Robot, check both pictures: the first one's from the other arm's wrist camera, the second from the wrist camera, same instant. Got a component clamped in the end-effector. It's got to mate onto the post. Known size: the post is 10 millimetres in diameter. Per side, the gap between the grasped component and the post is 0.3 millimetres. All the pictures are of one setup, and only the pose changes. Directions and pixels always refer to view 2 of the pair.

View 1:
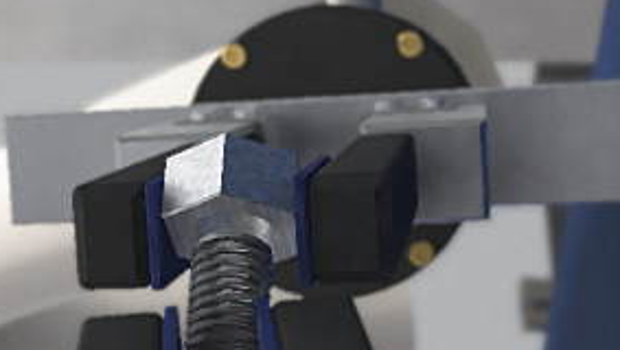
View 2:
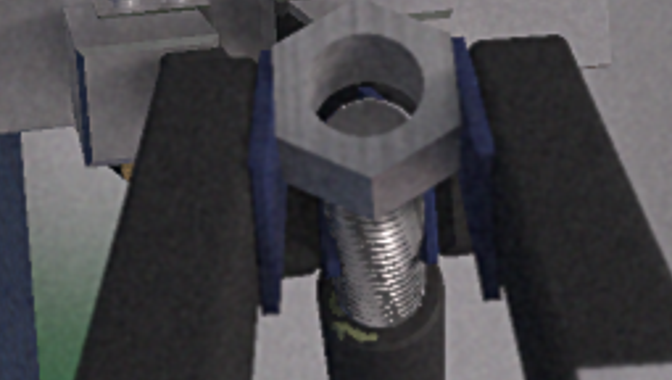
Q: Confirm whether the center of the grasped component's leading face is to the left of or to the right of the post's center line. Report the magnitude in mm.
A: 0 mm
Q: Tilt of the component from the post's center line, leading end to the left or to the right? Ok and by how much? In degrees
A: 0 degrees
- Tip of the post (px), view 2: (369, 142)
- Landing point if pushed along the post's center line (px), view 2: (369, 142)

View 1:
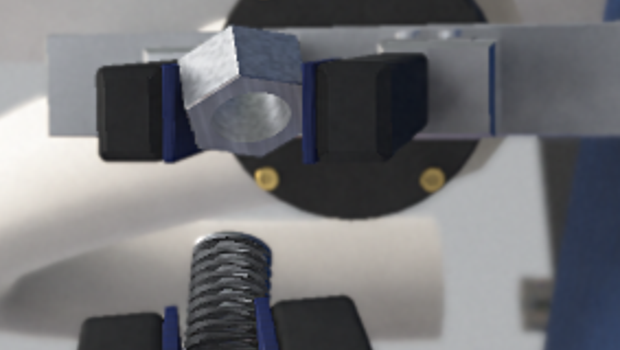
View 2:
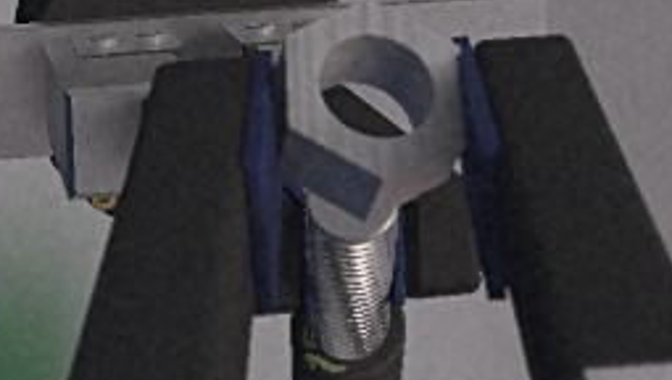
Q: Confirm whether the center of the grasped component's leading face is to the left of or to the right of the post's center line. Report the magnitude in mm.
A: 0 mm
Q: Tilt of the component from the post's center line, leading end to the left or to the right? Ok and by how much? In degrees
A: 10 degrees left
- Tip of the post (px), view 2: (351, 199)
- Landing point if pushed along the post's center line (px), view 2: (353, 245)

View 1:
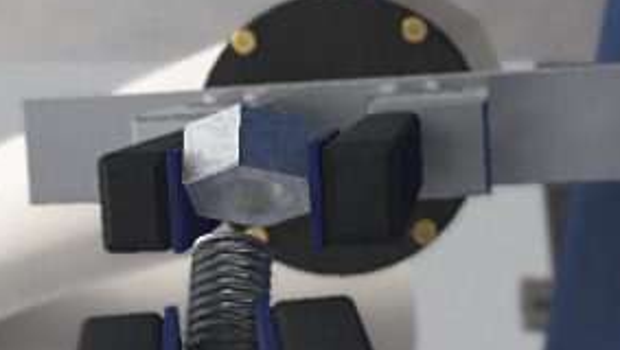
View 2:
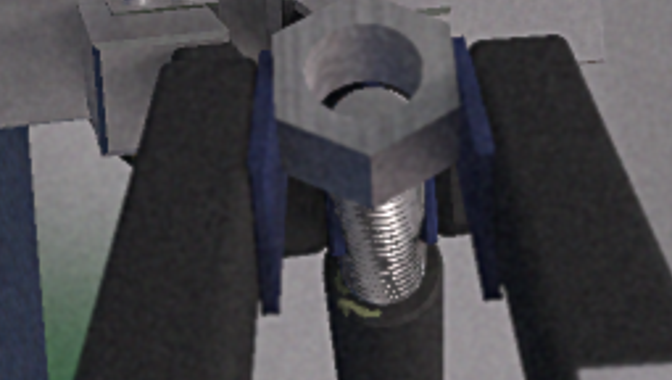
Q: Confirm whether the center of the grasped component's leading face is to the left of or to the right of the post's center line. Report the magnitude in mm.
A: 1 mm left
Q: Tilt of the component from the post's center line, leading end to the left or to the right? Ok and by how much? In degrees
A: 1 degree left
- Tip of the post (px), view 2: (372, 128)
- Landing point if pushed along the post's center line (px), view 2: (371, 185)

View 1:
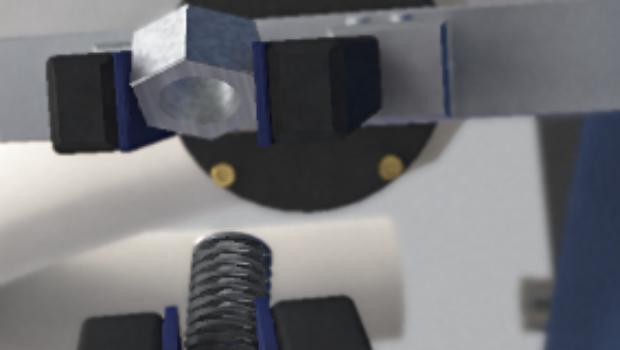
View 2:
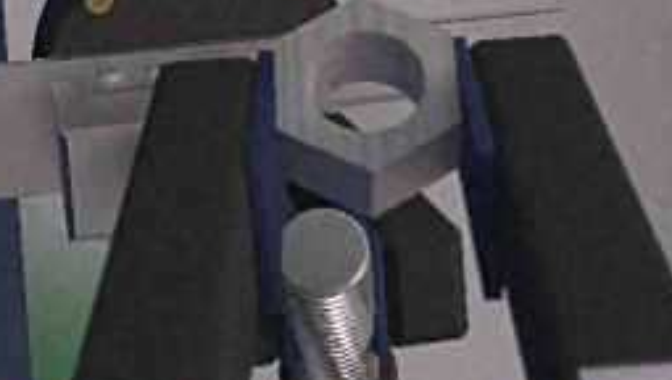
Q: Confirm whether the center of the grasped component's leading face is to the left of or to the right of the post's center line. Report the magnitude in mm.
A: 6 mm right
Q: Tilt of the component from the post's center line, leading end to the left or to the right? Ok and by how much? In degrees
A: 2 degrees left
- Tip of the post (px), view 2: (321, 250)
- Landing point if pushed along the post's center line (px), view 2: (374, 235)
